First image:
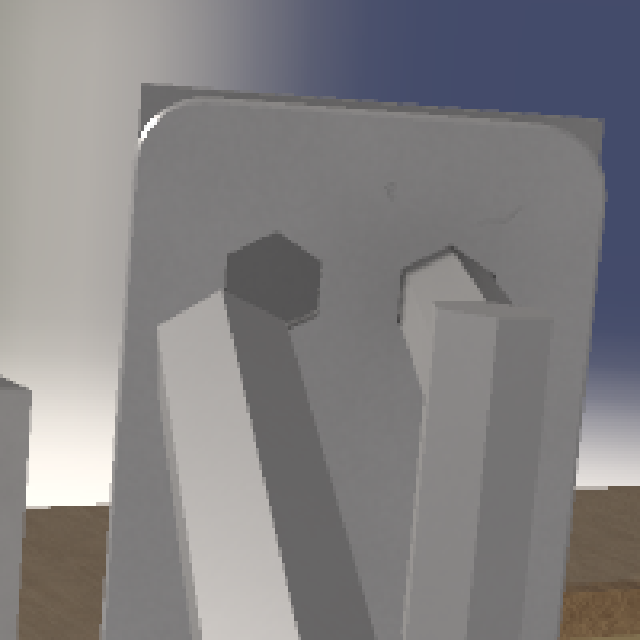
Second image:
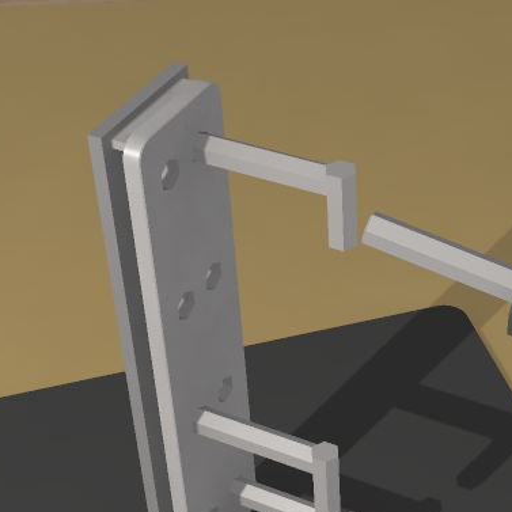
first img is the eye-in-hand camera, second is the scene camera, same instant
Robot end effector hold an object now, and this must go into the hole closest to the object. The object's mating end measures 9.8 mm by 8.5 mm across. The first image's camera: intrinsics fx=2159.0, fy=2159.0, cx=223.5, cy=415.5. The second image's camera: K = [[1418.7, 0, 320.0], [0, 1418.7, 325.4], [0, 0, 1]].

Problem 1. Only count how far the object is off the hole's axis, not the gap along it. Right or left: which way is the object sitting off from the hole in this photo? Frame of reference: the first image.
left
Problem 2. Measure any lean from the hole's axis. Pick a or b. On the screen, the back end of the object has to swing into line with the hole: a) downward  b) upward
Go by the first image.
b
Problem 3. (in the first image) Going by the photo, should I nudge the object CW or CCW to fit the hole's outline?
Nudge it 5.1° CW.
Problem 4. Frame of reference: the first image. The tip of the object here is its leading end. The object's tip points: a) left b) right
a
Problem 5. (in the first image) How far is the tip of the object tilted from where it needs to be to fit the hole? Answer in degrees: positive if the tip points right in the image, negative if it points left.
-7.1°
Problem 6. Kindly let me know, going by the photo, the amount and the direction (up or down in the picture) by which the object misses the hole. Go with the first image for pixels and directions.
Up, 2.7 mm
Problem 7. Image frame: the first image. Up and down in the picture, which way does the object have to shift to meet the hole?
Down
